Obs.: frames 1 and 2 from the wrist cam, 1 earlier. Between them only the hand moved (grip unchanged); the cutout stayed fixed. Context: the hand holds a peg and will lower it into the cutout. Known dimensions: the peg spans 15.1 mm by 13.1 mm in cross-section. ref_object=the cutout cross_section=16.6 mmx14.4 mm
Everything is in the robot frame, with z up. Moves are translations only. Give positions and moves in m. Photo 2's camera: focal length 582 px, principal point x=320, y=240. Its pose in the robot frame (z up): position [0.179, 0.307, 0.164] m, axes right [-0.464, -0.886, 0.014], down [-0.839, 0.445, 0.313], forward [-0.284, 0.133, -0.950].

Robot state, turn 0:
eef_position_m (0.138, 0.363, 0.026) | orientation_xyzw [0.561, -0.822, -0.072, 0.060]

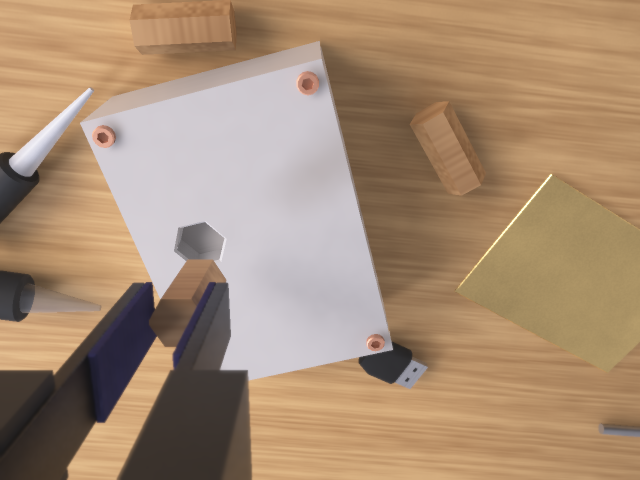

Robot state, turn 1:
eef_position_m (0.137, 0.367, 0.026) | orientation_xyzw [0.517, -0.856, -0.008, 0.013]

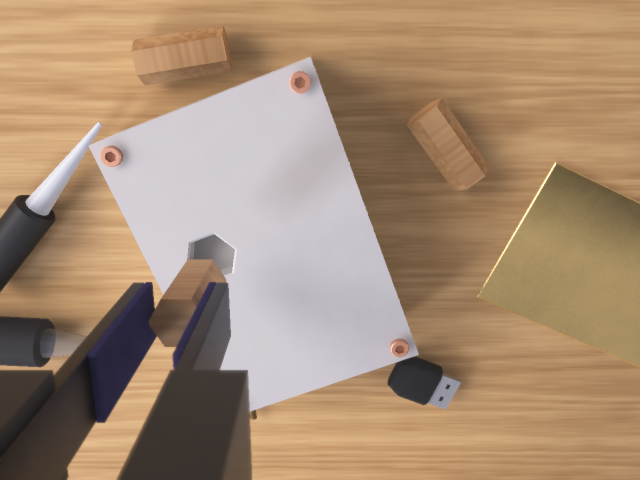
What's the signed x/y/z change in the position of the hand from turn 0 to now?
(-0.001, 0.004, 0.000)
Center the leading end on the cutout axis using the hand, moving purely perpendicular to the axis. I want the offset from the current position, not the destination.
(0.000, 0.000, 0.000)
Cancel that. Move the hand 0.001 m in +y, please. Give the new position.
(0.137, 0.368, 0.026)
